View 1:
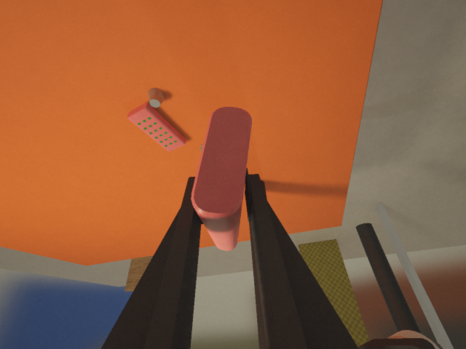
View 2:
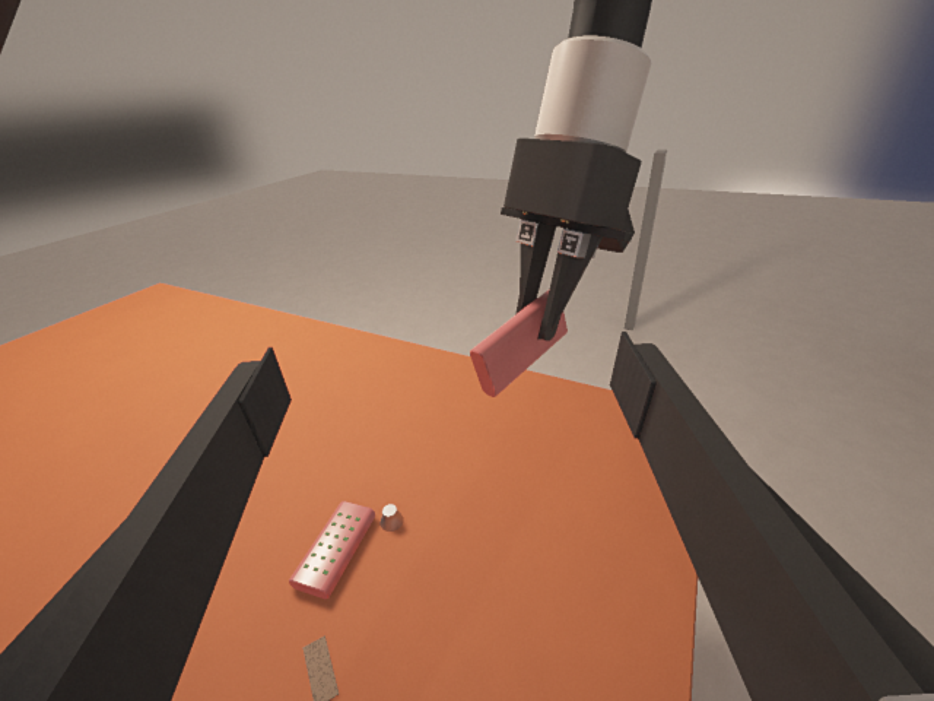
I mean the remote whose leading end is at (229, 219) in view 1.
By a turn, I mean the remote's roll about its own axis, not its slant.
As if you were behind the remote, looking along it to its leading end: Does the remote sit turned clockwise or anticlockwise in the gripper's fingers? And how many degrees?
11 degrees clockwise
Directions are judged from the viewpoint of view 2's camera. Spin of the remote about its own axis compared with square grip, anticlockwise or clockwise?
Anticlockwise
